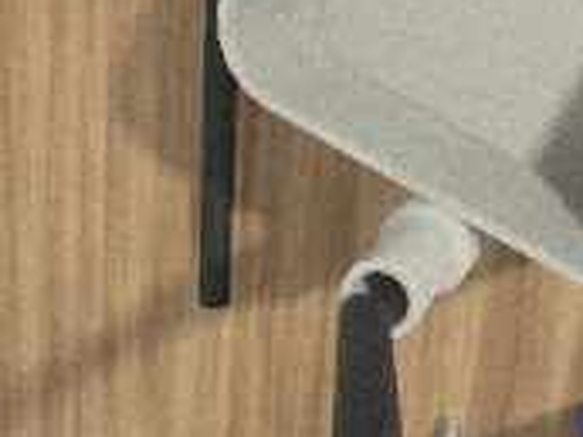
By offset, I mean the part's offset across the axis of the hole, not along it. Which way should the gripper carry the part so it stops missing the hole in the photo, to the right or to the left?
It should carry it to the right.
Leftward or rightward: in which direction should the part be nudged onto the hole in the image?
Rightward
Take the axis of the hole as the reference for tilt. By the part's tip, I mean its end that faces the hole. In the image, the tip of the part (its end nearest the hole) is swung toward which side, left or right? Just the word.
left
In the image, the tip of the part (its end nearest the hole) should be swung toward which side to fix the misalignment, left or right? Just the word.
right
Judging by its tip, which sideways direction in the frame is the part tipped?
Left
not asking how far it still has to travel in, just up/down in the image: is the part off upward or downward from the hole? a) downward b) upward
a
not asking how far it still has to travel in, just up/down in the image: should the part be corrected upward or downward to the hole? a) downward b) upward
b
